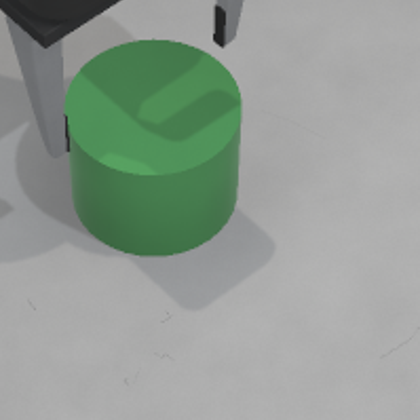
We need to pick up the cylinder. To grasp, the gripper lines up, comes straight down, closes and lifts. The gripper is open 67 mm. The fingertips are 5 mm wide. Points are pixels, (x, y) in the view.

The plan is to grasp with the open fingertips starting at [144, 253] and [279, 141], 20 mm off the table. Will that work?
No.
